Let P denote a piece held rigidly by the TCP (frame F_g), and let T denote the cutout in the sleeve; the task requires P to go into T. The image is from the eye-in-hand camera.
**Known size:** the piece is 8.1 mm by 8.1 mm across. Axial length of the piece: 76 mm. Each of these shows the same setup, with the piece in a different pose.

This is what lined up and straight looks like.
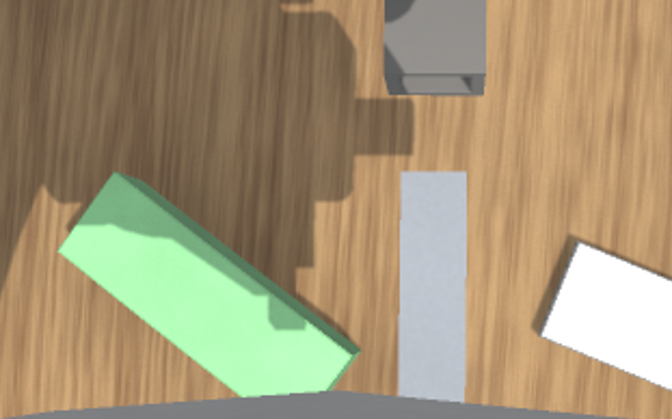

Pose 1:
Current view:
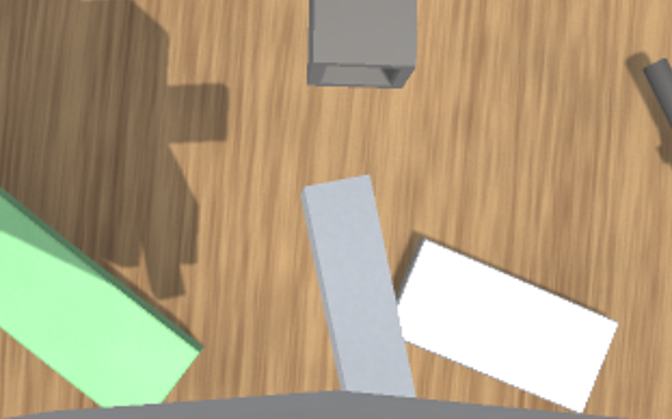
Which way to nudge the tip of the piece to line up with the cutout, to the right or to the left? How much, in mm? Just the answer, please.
2.9 mm right

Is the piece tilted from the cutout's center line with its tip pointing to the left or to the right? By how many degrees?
12 degrees left

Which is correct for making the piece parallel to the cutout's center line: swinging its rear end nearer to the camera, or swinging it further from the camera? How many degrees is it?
2 degrees nearer

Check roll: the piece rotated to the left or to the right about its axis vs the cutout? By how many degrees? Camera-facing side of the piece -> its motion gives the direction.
0 degrees
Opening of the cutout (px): (359, 76)
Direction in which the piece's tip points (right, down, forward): [-0.20, -0.98, -0.05]

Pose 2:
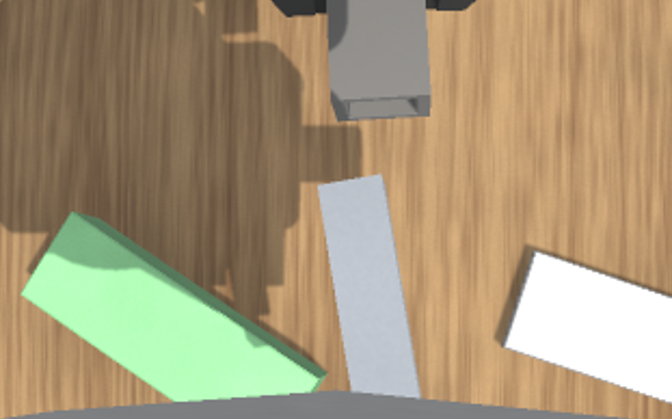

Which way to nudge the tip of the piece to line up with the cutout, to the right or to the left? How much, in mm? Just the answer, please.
4.4 mm right

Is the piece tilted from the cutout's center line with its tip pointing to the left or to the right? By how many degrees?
6 degrees left

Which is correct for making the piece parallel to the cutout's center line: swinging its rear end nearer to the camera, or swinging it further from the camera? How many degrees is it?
2 degrees further

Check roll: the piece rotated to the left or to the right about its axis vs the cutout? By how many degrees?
2 degrees left
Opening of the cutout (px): (382, 108)
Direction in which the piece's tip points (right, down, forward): [-0.17, -0.99, 0.03]

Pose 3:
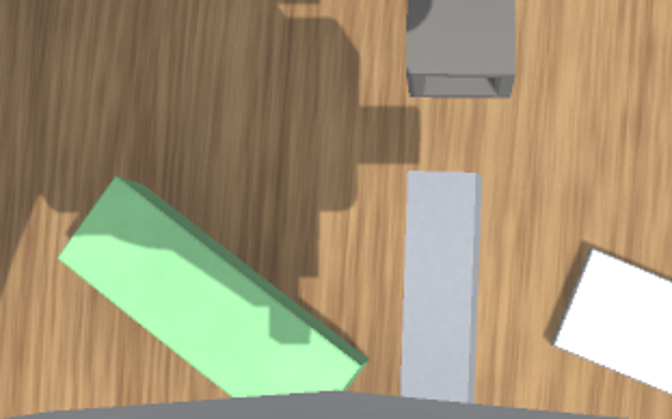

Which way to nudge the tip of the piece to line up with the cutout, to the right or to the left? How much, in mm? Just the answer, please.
1.6 mm right

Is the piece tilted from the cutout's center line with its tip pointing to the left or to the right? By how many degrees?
1 degree right

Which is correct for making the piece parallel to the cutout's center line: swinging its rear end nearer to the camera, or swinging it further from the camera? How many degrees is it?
5 degrees nearer

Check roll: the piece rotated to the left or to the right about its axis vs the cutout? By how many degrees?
7 degrees left
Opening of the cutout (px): (460, 86)
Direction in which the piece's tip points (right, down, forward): [0.03, -1.00, -0.09]

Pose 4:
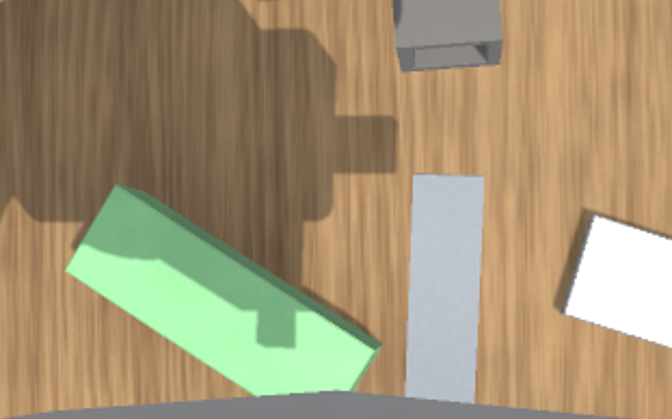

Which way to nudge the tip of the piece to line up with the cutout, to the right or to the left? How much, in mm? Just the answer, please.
1.3 mm right

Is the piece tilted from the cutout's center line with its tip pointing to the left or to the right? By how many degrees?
7 degrees right

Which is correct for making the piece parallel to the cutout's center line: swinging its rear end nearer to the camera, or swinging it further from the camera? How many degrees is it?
10 degrees nearer

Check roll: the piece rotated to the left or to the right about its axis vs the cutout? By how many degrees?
1 degree right
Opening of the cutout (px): (450, 56)
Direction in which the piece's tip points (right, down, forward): [0.04, -0.98, -0.18]

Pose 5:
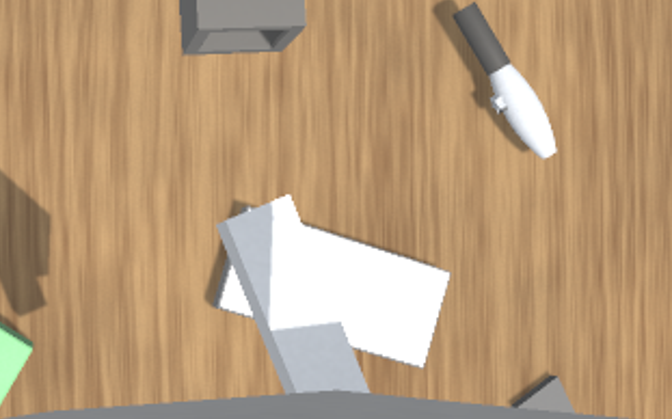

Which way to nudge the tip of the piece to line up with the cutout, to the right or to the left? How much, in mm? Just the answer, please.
0.5 mm right

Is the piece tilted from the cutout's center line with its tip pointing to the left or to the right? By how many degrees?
17 degrees left

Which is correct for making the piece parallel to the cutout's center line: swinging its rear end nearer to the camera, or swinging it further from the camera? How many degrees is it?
5 degrees nearer

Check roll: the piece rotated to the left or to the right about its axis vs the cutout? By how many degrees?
2 degrees left
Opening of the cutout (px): (242, 41)
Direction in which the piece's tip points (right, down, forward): [-0.36, -0.92, -0.17]

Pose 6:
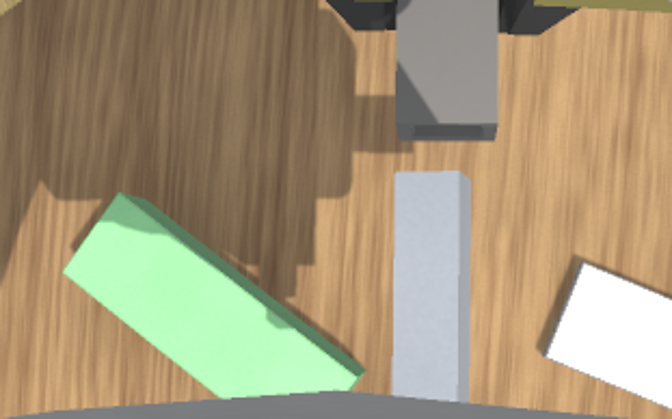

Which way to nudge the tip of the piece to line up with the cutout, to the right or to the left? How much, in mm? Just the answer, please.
1.6 mm right

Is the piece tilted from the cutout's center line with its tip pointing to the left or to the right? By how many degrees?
0 degrees

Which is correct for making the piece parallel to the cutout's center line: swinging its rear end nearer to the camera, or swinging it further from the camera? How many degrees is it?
0 degrees

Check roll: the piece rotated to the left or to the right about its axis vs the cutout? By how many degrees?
11 degrees left
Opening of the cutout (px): (446, 132)
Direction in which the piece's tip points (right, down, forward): [0.01, -1.00, 0.00]

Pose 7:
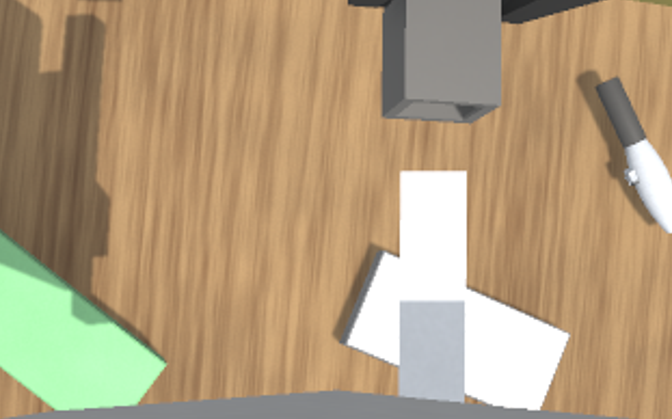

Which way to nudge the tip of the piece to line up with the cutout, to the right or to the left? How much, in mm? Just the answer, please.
0.6 mm right

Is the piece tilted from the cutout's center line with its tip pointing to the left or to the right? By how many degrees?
0 degrees

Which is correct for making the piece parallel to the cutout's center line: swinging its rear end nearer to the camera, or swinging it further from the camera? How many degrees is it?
0 degrees

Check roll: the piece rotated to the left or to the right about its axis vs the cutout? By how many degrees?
17 degrees left
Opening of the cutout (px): (439, 111)
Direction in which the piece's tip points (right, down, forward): [0.01, -1.00, 0.00]
